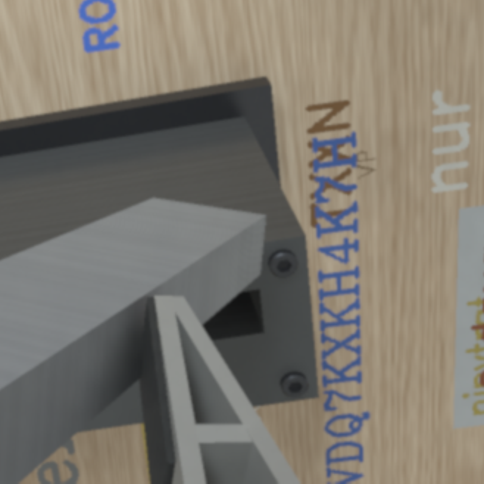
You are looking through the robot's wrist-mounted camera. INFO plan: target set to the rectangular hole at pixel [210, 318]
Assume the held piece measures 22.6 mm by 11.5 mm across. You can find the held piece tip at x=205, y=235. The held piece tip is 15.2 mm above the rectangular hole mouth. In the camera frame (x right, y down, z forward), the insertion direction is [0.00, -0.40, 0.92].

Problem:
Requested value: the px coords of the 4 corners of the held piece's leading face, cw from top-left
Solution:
x=153, y=197, x=266, y=215, x=260, y=274, x=148, y=254
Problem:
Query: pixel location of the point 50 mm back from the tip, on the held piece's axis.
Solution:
x=107, y=293
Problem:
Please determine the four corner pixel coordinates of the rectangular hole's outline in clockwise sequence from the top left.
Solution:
x=156, y=304, x=259, y=288, x=264, y=332, x=163, y=348
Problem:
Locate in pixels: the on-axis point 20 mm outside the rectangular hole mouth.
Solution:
x=227, y=376
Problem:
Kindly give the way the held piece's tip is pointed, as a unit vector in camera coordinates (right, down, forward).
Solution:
[0.45, -0.07, 0.89]
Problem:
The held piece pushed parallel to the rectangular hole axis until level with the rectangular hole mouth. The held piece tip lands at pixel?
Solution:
x=193, y=198
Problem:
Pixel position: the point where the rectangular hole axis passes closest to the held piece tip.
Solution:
x=223, y=361
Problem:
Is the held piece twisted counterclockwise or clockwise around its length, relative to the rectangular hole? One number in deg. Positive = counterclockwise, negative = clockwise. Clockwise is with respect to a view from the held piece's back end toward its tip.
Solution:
-10
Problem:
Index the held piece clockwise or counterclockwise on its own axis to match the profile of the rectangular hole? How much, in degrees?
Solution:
counterclockwise, 10°
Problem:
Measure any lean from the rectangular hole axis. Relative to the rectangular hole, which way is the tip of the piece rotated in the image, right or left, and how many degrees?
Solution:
Right, 20 degrees
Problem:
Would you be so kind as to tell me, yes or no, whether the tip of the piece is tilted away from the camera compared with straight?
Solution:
Yes
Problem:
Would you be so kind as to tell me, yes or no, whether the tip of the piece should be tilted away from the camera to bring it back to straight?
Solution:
No
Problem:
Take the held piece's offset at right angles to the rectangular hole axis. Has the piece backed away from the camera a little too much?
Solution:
No
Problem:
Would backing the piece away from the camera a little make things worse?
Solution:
No
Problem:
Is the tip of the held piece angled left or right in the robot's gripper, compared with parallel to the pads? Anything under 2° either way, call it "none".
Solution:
right
